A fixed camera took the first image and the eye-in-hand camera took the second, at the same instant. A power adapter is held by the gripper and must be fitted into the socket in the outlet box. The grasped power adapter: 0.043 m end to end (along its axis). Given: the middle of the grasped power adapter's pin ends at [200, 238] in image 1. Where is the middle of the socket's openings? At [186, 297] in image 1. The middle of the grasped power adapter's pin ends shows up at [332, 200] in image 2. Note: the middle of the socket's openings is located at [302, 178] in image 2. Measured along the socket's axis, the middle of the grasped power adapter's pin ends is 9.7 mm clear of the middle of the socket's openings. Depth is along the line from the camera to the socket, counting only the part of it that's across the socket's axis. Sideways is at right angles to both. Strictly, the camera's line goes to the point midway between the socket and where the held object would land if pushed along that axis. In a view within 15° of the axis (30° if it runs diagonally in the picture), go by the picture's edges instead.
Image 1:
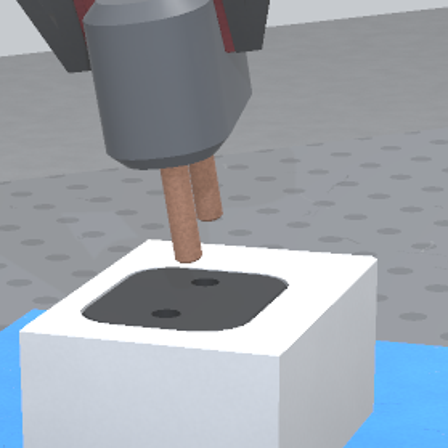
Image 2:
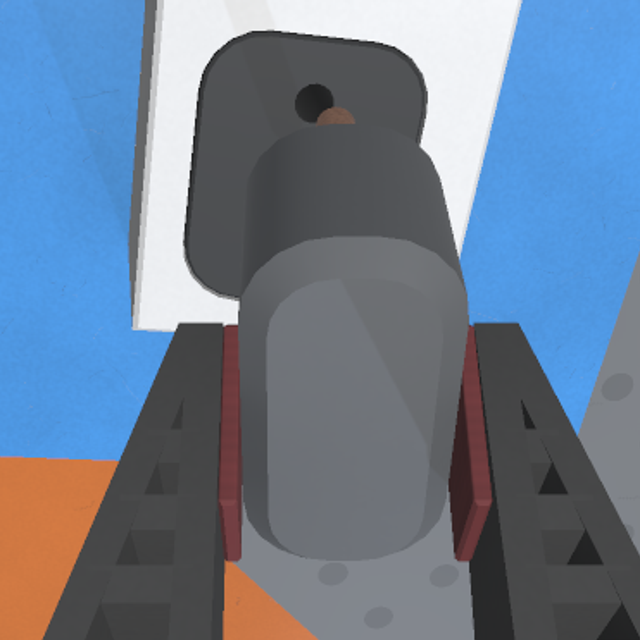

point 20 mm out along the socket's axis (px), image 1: [185, 176]
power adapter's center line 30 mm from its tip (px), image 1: [170, 56]
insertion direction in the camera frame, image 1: [0.03, 0.93, 0.36]
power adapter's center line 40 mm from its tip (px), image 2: [348, 414]
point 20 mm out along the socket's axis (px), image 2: [329, 245]
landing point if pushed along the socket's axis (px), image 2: [319, 170]
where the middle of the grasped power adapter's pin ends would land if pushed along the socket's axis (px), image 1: [200, 296]
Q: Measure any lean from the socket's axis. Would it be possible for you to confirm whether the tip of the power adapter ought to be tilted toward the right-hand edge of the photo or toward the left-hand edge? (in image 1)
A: It ought to be tilted toward the left-hand edge.
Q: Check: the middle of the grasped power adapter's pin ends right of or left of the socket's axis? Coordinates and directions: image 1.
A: right
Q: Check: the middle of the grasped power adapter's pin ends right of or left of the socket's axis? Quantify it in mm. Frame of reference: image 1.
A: right, 2.3 mm
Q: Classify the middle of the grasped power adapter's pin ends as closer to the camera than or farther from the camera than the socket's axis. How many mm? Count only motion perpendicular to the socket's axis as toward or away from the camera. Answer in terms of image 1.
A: farther, 0.6 mm
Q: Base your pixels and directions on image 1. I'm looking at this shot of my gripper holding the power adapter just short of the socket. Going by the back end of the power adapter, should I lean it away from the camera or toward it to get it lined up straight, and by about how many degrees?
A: Away from the camera, 4°
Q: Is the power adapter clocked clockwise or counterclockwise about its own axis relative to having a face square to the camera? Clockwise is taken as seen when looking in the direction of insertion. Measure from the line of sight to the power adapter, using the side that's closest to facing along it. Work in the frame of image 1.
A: clockwise
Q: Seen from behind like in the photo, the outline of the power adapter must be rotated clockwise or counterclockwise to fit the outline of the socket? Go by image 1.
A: clockwise
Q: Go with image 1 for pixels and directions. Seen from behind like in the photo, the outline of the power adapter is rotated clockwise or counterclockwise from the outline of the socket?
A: counterclockwise
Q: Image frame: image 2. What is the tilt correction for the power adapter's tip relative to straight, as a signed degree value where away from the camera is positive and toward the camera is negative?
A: +3°
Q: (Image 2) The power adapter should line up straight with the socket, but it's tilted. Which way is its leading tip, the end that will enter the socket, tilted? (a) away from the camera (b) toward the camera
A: b
